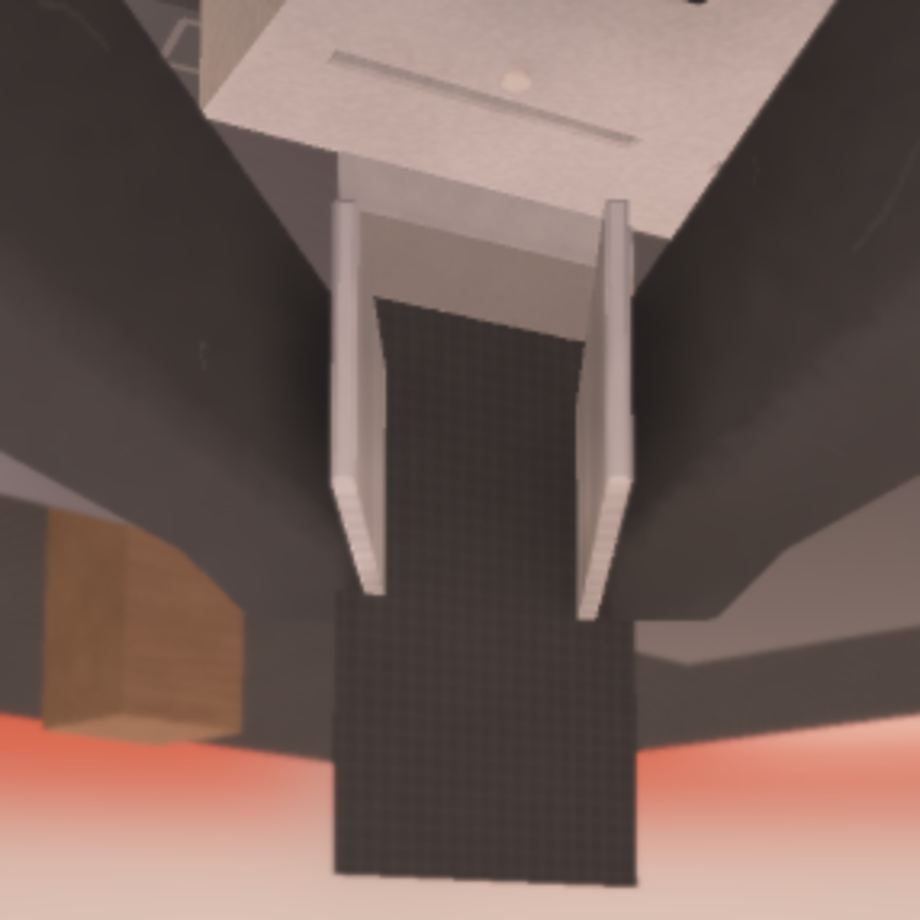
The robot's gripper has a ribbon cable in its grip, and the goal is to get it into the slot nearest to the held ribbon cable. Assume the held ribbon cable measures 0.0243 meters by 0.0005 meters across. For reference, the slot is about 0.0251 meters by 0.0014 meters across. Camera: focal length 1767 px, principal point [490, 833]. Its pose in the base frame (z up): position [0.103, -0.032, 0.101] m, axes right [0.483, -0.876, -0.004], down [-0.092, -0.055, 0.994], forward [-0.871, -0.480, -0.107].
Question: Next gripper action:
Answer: It's lined up and straight, so push it straight in.
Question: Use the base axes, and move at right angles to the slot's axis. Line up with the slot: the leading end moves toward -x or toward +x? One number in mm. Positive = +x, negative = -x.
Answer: -0.3
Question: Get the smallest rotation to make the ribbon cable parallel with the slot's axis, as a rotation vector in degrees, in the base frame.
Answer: [0, 0, 0]
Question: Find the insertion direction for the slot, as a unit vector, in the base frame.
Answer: [0.00, 0.00, -1.00]
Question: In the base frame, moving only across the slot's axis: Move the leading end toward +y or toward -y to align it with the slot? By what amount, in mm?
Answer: 0.0 mm
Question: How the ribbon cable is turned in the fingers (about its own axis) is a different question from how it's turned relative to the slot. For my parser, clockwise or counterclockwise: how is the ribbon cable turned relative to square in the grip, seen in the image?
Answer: clockwise
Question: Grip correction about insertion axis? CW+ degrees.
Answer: -29°
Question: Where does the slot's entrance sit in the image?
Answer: [490, 102]
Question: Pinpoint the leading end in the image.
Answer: [491, 191]
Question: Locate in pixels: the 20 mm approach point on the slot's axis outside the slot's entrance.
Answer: [489, 364]
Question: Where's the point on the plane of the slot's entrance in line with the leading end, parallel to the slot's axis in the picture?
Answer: [492, 101]
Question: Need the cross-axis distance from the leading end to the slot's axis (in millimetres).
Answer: 0.3 mm
